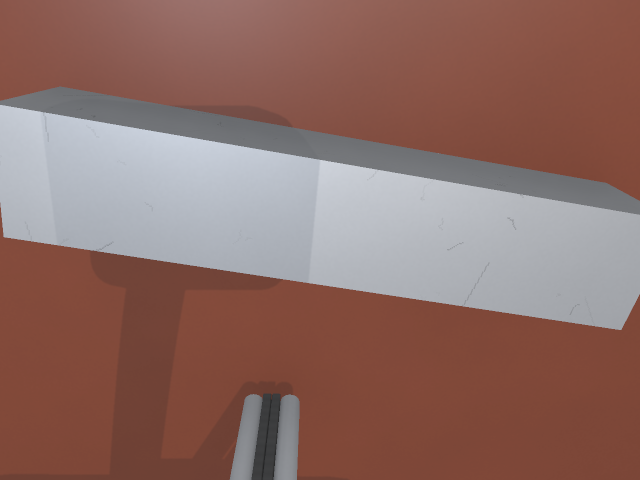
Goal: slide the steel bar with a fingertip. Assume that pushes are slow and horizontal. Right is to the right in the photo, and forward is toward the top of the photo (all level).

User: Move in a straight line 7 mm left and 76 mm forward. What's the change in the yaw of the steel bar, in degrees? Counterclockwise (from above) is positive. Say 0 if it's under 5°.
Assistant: -25
